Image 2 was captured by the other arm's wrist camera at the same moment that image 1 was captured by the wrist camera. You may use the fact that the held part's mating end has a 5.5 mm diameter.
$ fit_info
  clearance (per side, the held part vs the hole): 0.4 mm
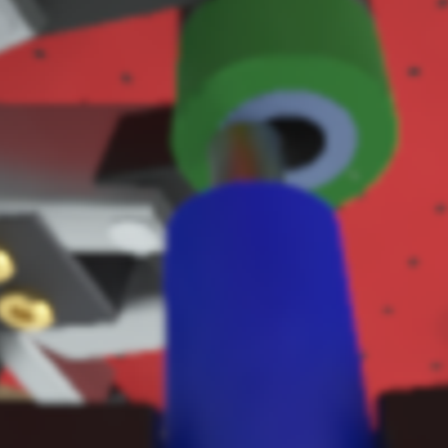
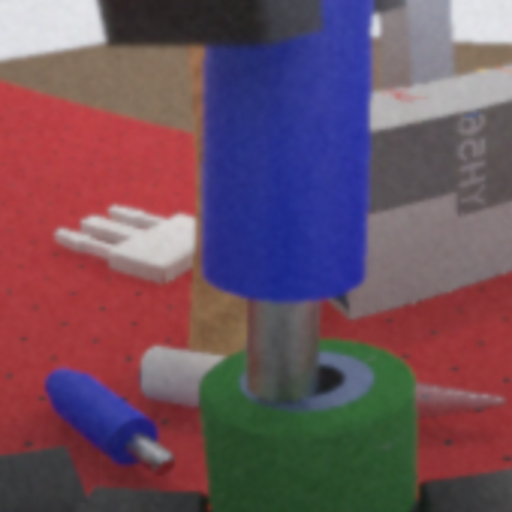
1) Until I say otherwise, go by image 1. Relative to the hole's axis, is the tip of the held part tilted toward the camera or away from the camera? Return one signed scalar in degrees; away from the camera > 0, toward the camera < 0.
-4
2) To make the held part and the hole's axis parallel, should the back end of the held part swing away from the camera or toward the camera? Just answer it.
Toward
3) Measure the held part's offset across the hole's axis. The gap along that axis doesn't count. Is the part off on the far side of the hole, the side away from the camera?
No
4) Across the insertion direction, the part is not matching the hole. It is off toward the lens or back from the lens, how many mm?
Toward the lens, 0.9 mm.
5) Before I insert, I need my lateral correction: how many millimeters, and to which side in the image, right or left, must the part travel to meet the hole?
3.1 mm, right
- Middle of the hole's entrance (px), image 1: (286, 143)
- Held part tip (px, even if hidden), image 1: (244, 139)
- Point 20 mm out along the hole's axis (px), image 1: (304, 323)
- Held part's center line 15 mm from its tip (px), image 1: (255, 278)
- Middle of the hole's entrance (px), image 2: (306, 379)
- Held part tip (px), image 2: (281, 393)
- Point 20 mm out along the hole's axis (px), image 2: (294, 153)
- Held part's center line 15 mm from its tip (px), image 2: (284, 223)
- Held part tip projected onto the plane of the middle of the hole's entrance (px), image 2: (281, 395)
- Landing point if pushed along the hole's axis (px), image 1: (244, 137)
